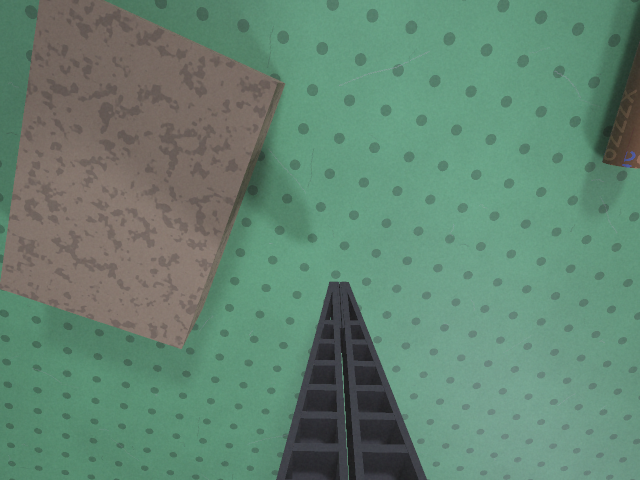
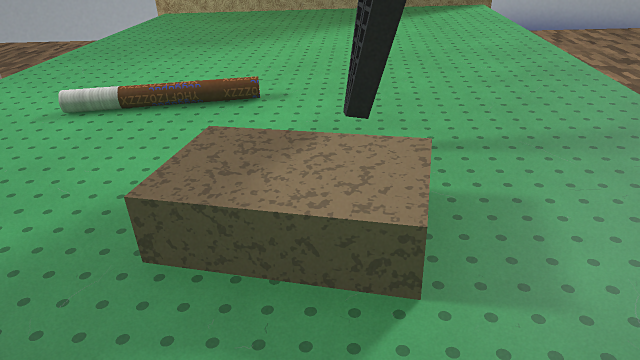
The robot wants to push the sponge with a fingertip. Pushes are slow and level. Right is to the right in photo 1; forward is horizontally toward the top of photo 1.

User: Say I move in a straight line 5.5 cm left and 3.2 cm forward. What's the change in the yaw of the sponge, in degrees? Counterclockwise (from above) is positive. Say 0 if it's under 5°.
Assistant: 0
